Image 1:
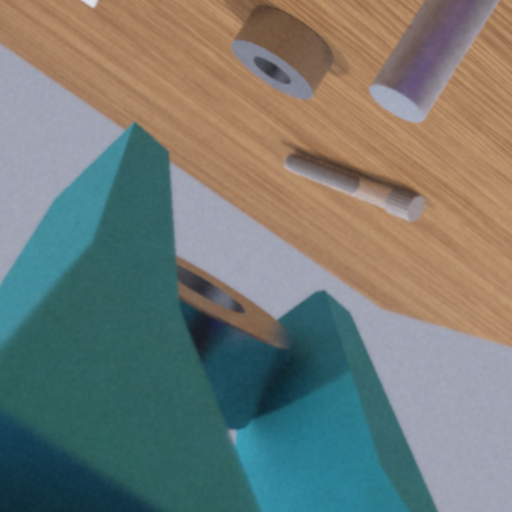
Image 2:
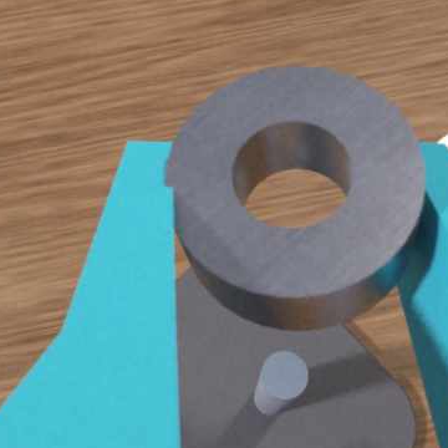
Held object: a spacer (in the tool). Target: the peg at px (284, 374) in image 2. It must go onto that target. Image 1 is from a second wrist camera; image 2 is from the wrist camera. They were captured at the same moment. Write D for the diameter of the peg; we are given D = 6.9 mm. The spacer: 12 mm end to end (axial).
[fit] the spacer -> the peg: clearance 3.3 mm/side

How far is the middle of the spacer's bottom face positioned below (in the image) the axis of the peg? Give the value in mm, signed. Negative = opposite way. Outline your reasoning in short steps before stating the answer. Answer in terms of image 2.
Leading end at (296, 217), peg at (284, 374)
Gap along the axis ≈ 27.7 mm
Pushed straight on, it lands at (284, 264)
Its miss has a component of 110.4 px toward the top of the picture
Scale that way ≈ 6.65 px/mm
Offset = 110.4 / 6.65 = 16.6 mm
So: -16.6
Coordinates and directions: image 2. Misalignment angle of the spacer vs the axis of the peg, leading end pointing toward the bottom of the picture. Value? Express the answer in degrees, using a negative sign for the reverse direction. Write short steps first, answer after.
Leading end at (296, 217)
10 mm back along its center line: (292, 181)
If it were straight, that would be at (302, 193)
The difference has a component of 13.3 px toward the top of the picture
At about 8.37 px/mm, that's 13.3 / 8.37 = 1.6 mm
Its back end leans asin(1.6 / 10) = 9° that way, so its leading end points toward the bottom of the picture
So: 9
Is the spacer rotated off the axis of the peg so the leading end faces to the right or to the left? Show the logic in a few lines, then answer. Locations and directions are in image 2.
Leading end at (296, 217)
10 mm back along its center line: (292, 181)
If it were straight, that would be at (302, 193)
The difference has a component of 9.4 px to the left
At about 8.8 px/mm, that's 9.4 / 8.8 = 1.1 mm
Its back end leans asin(1.1 / 10) = 6° that way, so its leading end points to the right
So: Right
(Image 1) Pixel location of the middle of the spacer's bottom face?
(200, 285)
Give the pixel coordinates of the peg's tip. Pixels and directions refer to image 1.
(396, 103)
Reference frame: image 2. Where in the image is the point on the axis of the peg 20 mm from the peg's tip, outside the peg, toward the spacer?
(293, 360)
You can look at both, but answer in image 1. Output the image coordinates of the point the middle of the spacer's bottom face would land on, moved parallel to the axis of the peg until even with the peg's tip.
(317, 99)
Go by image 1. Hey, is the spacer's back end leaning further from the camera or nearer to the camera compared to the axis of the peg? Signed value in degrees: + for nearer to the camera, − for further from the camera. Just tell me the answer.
-11
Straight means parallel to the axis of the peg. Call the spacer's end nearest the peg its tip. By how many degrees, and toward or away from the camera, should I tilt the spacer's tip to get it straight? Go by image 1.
11 degrees, away from the camera.
